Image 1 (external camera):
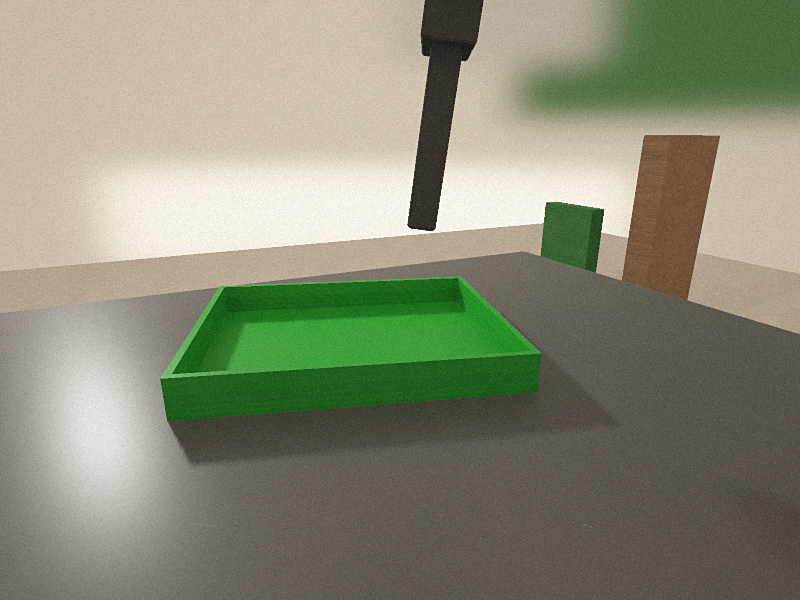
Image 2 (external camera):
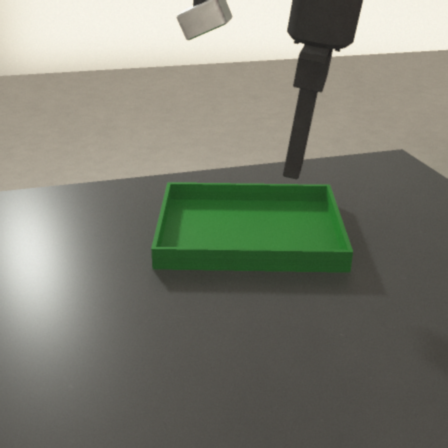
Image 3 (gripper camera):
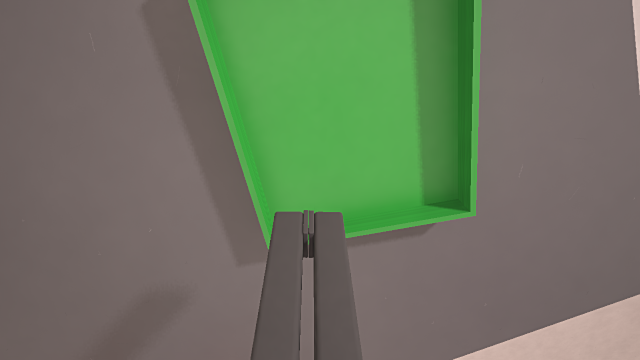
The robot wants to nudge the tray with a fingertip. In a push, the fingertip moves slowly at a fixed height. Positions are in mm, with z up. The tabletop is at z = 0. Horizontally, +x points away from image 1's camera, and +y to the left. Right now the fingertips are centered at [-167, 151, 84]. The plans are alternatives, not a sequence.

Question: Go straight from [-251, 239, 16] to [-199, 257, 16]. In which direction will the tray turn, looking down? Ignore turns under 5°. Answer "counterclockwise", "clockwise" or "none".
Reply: clockwise

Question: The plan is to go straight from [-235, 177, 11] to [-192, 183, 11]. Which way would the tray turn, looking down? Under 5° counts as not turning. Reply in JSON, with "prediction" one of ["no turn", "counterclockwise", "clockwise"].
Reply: {"prediction": "no turn"}

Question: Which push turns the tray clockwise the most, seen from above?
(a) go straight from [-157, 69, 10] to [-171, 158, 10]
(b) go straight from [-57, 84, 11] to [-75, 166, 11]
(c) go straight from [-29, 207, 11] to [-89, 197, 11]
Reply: (a)

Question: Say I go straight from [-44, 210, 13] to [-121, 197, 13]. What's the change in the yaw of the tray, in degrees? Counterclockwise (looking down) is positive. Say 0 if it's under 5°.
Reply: 0

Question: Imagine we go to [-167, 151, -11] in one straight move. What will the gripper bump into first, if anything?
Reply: The tray

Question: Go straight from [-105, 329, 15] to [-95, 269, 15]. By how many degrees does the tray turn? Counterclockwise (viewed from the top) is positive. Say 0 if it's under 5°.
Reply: -10

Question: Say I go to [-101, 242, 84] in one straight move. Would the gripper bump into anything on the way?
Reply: No.

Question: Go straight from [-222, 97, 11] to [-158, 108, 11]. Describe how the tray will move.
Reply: It slides, and turns counterclockwise by about 20° (seen from above).

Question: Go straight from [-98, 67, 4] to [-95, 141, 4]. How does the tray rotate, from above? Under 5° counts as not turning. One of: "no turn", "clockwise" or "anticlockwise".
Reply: anticlockwise

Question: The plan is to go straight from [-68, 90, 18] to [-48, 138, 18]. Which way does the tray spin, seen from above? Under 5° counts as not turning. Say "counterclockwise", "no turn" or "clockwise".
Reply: counterclockwise

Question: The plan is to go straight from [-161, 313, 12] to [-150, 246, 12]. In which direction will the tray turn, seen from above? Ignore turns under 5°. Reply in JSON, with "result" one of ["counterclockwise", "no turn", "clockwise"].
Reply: {"result": "no turn"}

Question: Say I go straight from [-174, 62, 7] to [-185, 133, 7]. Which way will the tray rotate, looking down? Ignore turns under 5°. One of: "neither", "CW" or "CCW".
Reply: CW

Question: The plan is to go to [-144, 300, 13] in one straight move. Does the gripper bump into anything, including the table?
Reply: Yes.

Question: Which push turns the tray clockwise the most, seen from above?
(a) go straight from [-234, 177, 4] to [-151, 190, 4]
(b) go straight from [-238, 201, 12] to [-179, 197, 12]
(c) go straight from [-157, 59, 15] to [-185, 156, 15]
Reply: (c)
